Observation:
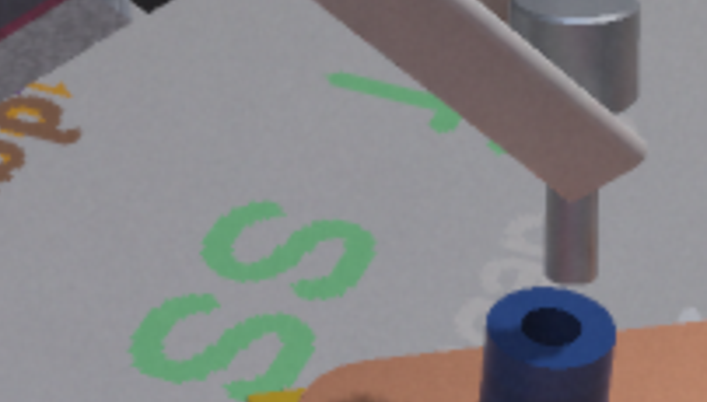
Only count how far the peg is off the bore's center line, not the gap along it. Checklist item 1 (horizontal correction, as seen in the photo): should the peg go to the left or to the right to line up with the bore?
Left

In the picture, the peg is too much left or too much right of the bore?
Too much right

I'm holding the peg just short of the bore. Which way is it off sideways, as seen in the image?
Right.

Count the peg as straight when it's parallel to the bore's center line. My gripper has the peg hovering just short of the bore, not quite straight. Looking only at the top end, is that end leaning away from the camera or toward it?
Away from the camera.

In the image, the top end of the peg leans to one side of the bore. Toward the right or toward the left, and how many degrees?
Toward the left, 5°

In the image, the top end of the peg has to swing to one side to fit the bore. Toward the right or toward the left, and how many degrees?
Toward the right, 5°

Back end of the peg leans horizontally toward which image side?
Left
